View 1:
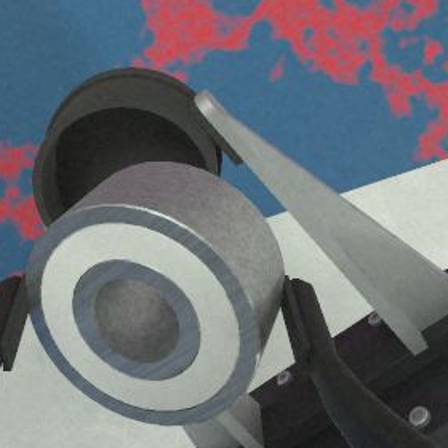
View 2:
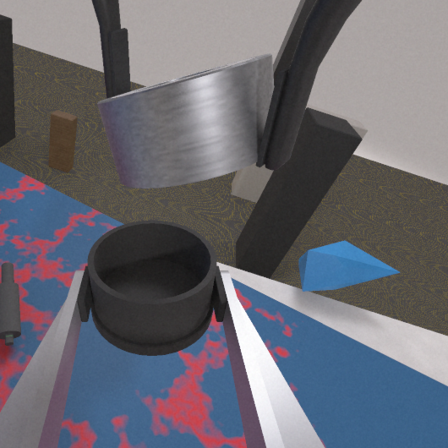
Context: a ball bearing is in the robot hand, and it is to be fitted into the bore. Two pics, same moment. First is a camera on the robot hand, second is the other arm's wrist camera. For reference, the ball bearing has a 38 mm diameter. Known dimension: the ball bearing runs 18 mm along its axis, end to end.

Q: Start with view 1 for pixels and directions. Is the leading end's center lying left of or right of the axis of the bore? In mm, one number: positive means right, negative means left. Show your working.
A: Leading end at [175, 264], bore at [125, 189]
Gap along the axis ≈ 36.4 mm
Pushed straight in, it lands at [179, 182]
Its miss has a component of 52.5 px right
Scale that way ≈ 4.42 px/mm
Offset = 52.5 / 4.42 = 11.9 mm
Answer: 11.9

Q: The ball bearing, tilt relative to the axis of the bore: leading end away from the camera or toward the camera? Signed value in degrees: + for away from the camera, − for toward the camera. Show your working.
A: Leading end at [175, 264]
10 mm back along its center line: [153, 294]
If it were straight, that would be at [173, 296]
The difference has a component of 2.7 px away from the camera
At about 5.42 px/mm, that's 2.7 / 5.42 = 0.5 mm
Its tail end leans asin(0.5 / 10) = 3° that way, so its leading end points toward the camera
Answer: -3

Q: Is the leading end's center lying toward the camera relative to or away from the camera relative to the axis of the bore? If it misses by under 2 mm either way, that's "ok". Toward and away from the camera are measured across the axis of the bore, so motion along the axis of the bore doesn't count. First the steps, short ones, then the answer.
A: View 1: leading end at [175, 264], bore at [125, 189]
View 2: leading end at [194, 159], bore at [152, 256]
Let g be the gap along the axis, d the offset away from view 1's camera, and s the offset to the right in view 1
s ≈ 11.9 mm
In view 1 it looks 10.6 mm out along the axis: 0.41 g + 0.91 d - 0.09 s = 10.6
In view 2 it looks 23.6 mm out along the axis: 0.77 g - 0.41 d - 0.49 s = 23.6
Solving: g = 36.3 mm, d = -3.5 mm
Answer: toward

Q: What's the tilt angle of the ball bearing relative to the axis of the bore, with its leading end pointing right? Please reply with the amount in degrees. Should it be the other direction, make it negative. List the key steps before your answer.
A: Leading end at [175, 264]
10 mm back along its center line: [153, 294]
If it were straight, that would be at [173, 296]
The difference has a component of 19.9 px left
At about 6.31 px/mm, that's 19.9 / 6.31 = 3.2 mm
Its tail end leans asin(3.2 / 10) = 19° that way, so its leading end points right
Answer: 19
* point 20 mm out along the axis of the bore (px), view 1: [115, 229]
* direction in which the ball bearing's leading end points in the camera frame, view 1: [0.36, -0.34, 0.87]
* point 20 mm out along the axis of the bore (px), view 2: [152, 203]
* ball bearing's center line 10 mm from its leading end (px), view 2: [186, 115]
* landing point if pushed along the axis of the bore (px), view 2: [184, 270]
